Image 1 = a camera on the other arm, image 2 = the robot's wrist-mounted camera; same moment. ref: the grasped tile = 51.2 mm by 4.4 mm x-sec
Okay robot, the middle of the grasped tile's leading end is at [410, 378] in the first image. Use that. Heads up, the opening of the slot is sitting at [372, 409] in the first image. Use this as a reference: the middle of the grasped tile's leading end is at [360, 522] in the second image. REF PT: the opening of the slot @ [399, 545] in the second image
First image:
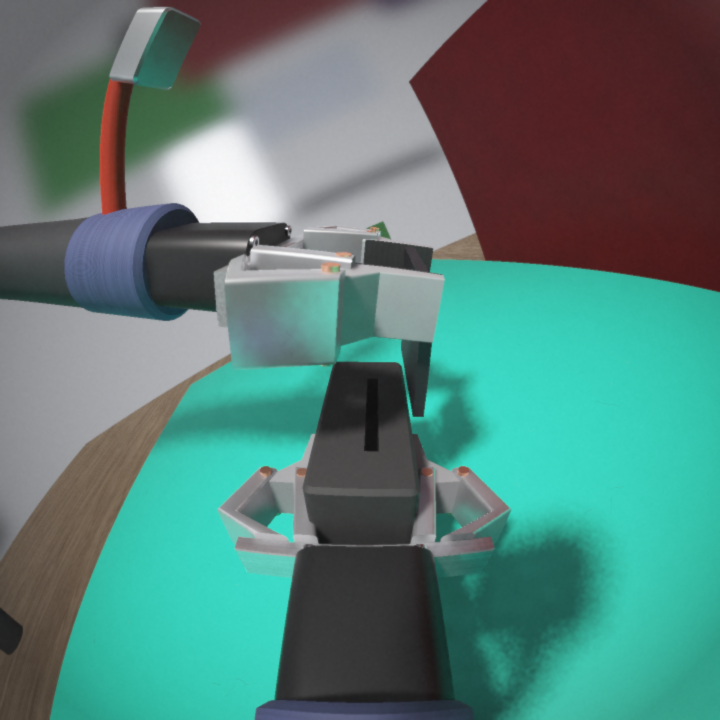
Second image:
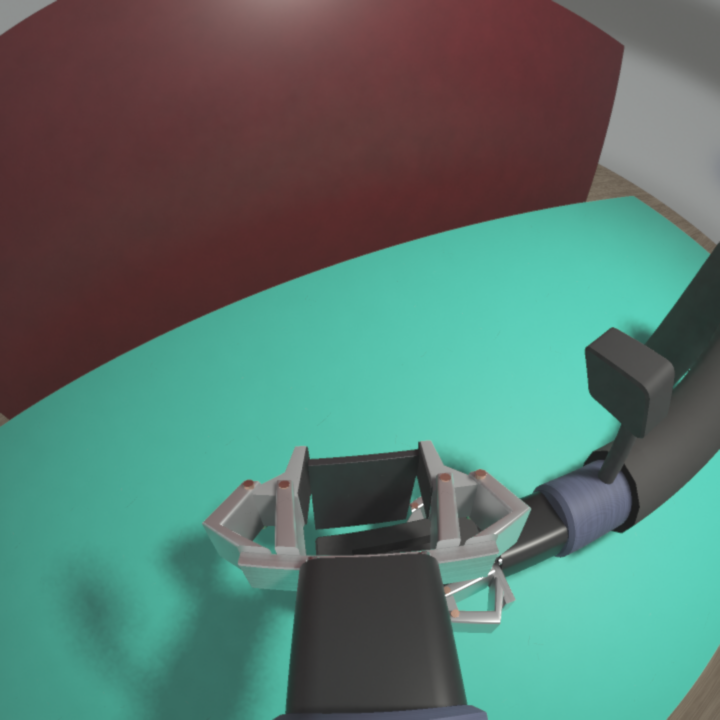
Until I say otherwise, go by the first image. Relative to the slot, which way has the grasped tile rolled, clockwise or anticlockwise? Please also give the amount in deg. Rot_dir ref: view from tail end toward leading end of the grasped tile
Anticlockwise, 1 deg

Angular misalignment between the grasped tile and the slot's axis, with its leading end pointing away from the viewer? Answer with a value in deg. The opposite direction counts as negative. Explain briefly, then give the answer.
If it were straight, the grasped tile would be seen about 62° from end-on
It's seen about 54° from end-on
Its tail end leans 62 - 54 = 8° toward the viewer, so its leading end points away from the viewer
So: 8

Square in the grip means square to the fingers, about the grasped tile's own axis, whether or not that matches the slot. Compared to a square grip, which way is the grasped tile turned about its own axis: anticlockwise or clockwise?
Anticlockwise

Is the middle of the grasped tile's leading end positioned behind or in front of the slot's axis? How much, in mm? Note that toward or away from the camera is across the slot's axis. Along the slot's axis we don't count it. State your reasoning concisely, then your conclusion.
The first image: leading end at [410, 378], slot at [372, 409]
The second image: leading end at [360, 522], slot at [399, 545]
Let g be the gap along the axis, d the offset away from the first image's camera, and s the offset to the right in the first image
s ≈ 15.8 mm
In the first image it looks 13.7 mm out along the axis: 0.83 g + 0.56 d - 0.04 s = 13.7
In the second image it looks -21.6 mm across the axis (right is positive): -0.99 d - 0.14 s = -21.6
Solving: g = 4.1 mm, d = 19.6 mm
So: Behind, 19.6 mm
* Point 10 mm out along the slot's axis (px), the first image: [372, 387]
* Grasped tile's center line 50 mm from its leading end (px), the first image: [417, 270]
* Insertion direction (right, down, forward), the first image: [0.00, 0.90, 0.43]
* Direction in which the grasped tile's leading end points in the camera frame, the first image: [0.02, 0.84, 0.54]
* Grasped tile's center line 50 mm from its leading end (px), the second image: [364, 462]
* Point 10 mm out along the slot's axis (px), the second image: [399, 536]
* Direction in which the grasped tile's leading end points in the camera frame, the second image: [-0.04, 0.88, 0.48]
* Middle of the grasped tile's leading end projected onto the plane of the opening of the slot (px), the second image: [361, 526]
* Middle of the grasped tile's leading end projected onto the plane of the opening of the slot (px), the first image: [410, 386]
